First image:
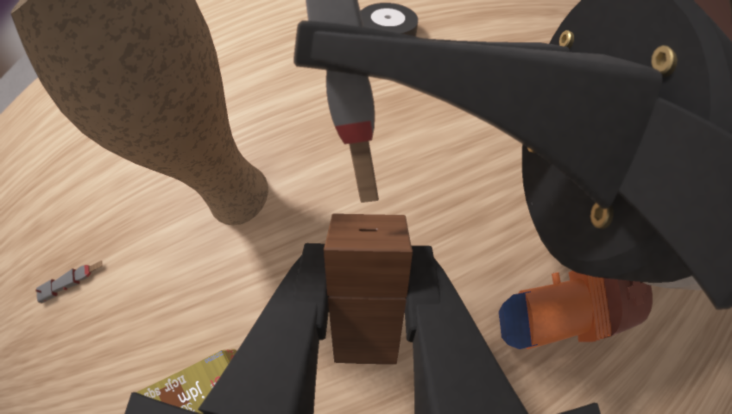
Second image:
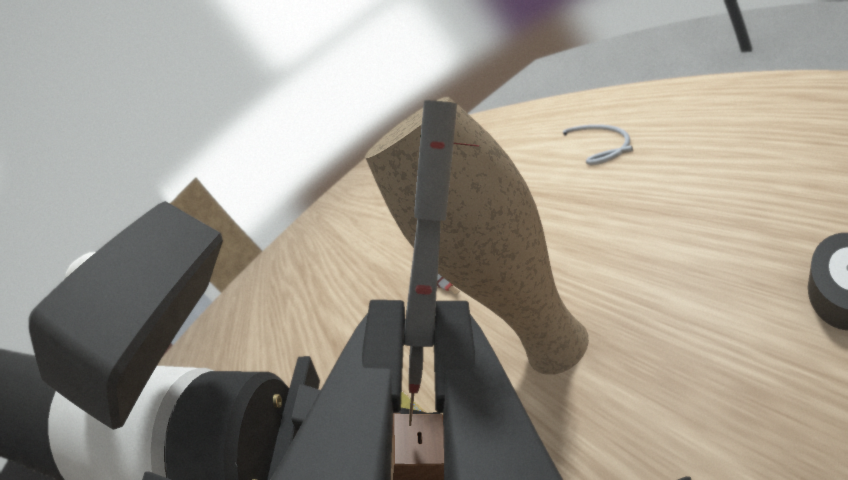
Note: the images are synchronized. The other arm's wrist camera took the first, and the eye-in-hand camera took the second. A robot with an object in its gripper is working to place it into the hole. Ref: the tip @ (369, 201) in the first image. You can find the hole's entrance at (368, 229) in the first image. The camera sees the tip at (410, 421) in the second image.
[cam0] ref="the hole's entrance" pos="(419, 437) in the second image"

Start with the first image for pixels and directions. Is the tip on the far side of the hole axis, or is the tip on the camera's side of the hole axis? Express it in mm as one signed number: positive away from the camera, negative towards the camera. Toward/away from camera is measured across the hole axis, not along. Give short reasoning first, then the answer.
The first image: tip at (369, 201), hole at (368, 229)
The second image: tip at (410, 421), hole at (419, 437)
Let g be the gap along the axis, d the offset away from the first image's camera, and s the offset to the right in the first image
s ≈ 0.1 mm
In the first image it looks 5.9 mm out along the axis: 0.85 g + 0.53 d = 5.9
In the second image it looks -3.3 mm across the axis (right is positive): 0.98 d + 0.19 s = -3.3
Solving: g = 9.1 mm, d = -3.4 mm
Answer: -3.4
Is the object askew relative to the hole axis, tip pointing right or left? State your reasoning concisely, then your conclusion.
Tip at (369, 201)
30 mm back along its center line: (341, 51)
If it were straight, that would be at (372, 48)
The difference has a component of 30.8 px left
At about 5.69 px/mm, that's 30.8 / 5.69 = 5.4 mm
Its back end leans asin(5.4 / 30) = 10° that way, so its tip points right
Answer: right
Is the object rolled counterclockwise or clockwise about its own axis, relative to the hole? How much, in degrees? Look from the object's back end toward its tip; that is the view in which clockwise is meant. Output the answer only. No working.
3 degrees clockwise
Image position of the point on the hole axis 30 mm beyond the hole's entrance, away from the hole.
(371, 95)
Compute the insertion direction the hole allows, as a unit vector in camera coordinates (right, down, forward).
[-0.01, 0.88, 0.47]
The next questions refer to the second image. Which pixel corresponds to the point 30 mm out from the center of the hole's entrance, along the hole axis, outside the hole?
(430, 372)
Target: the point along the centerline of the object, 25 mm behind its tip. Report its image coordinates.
(417, 348)
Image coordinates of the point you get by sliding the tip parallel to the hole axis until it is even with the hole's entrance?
(408, 438)
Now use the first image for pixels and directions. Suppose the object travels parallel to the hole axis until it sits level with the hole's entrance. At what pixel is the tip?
(368, 238)
